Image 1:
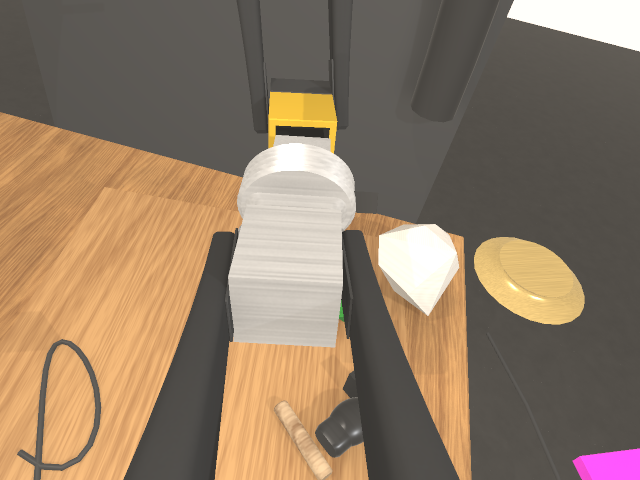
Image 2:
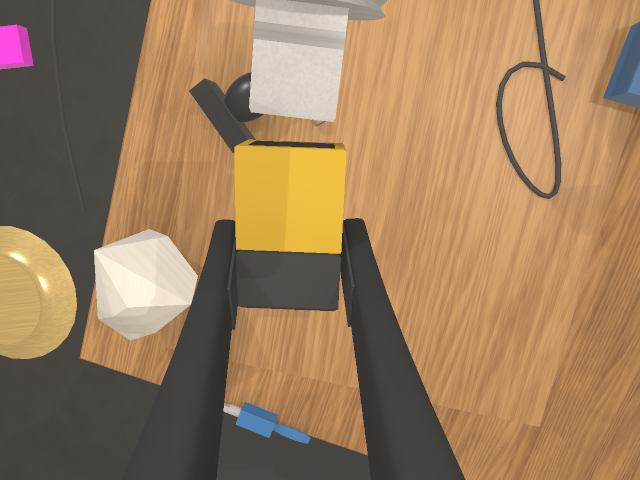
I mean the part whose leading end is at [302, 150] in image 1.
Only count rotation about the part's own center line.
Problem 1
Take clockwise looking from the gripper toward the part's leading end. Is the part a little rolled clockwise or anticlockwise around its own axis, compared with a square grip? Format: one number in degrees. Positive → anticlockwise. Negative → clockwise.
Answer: -2
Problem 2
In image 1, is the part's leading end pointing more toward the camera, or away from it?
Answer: Away
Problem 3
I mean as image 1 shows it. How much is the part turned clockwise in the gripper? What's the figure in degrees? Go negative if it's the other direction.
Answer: 2
